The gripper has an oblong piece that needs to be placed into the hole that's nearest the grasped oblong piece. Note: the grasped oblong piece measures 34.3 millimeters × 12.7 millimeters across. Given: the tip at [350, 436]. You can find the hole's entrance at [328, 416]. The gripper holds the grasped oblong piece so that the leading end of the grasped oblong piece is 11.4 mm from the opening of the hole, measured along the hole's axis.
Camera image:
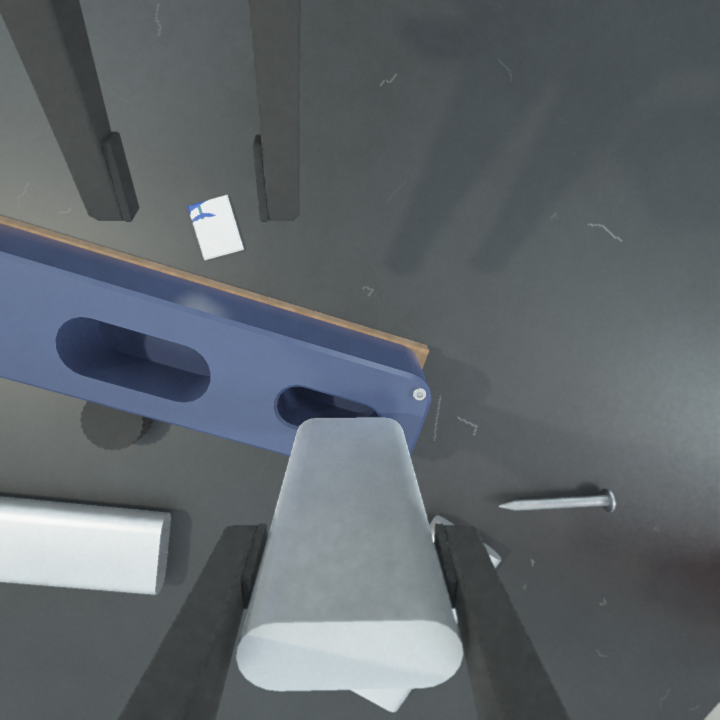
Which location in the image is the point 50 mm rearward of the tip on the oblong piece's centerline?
[350, 531]
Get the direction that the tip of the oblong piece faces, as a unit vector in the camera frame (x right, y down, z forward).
[-0.02, -0.25, 0.97]
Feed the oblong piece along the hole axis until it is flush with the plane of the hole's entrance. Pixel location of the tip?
[350, 420]
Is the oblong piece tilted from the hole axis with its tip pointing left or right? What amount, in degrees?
left, 1 deg
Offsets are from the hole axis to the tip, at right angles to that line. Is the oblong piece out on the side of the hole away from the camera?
Yes
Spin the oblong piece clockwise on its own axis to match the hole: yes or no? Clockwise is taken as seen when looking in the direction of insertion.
yes
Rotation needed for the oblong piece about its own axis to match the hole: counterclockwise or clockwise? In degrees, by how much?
clockwise, 17 deg
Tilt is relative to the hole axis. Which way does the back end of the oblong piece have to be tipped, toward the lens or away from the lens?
Away from the lens
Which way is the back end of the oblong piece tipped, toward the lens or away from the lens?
Toward the lens
